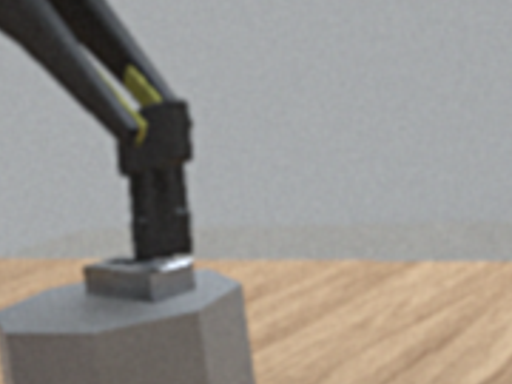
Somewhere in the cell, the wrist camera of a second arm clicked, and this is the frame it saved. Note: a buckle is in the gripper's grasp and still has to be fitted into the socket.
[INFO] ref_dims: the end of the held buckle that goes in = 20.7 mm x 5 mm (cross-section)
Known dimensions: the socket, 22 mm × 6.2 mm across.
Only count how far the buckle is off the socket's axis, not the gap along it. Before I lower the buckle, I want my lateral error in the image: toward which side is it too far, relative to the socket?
The right.
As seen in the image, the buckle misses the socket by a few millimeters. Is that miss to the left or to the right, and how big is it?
To the right, 7.2 mm
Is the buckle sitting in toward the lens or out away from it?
in
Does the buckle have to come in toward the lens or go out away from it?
out
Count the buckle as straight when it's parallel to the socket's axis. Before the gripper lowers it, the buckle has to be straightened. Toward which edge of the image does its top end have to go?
Left
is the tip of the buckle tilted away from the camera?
no
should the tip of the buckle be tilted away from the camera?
yes
